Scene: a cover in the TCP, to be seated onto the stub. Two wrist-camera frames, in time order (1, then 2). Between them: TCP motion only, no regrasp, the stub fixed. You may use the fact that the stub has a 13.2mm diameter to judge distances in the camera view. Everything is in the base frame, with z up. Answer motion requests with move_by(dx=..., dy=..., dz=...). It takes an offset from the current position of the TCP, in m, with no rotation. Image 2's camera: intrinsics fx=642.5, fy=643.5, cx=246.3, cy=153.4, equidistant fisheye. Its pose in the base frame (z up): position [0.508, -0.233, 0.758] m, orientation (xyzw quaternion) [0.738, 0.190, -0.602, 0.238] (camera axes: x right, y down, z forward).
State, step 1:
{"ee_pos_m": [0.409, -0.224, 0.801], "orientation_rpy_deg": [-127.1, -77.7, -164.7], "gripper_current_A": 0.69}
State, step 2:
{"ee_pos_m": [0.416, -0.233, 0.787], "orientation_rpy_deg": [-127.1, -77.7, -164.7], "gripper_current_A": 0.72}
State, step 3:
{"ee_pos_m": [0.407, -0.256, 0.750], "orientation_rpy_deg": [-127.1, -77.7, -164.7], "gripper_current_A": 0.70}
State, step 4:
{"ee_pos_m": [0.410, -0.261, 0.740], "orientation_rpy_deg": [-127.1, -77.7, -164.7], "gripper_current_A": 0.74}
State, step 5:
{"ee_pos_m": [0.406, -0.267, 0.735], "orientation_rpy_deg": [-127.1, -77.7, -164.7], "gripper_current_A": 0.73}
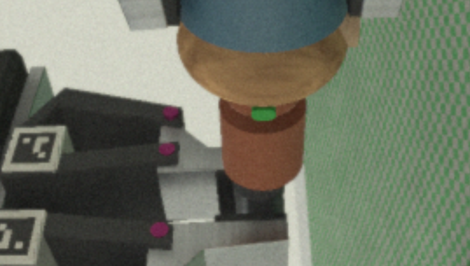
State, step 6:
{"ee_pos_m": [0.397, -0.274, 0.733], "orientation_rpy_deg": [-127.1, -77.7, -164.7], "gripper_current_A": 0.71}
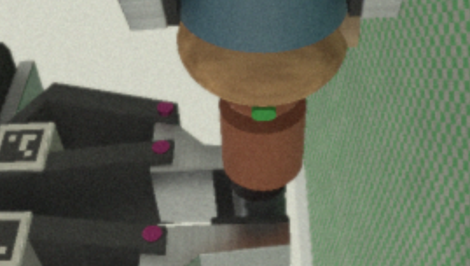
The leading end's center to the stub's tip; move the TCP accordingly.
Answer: move_by(dx=0.000, dy=-0.006, dz=0.001)
